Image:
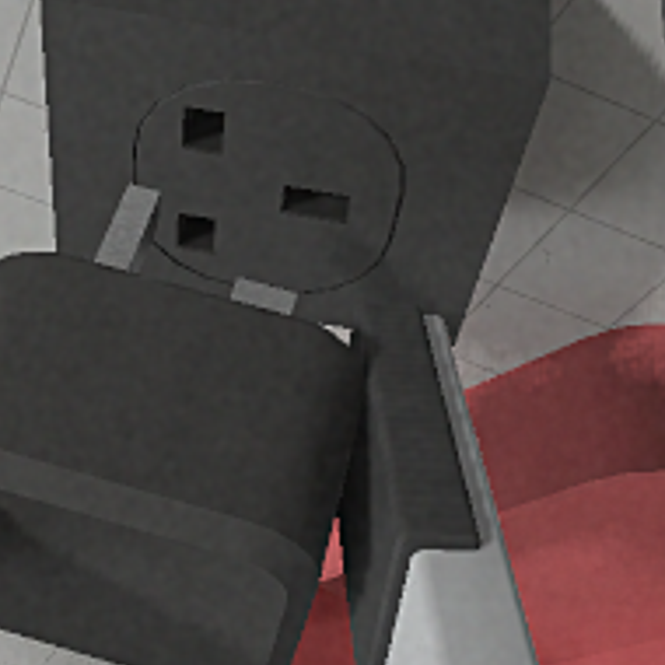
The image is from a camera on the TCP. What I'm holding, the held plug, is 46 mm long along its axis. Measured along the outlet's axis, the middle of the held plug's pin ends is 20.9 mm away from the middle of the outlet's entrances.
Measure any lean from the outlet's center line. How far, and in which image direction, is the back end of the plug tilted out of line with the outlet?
6° to the left
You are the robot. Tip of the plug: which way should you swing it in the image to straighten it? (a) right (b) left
b
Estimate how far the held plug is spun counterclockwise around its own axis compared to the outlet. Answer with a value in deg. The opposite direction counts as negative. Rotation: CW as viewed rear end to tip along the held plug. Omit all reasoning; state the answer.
-1
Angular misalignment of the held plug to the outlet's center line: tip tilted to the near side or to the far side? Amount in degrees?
0°
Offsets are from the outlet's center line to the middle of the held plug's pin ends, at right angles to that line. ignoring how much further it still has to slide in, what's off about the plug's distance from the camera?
it's too close
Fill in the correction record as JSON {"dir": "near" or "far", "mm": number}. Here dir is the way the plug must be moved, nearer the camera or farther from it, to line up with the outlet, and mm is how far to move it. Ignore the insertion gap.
{"dir": "far", "mm": 5.5}
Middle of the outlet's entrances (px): (264, 196)
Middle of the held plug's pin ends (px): (211, 276)
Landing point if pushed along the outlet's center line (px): (236, 163)
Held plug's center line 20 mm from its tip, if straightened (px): (182, 404)
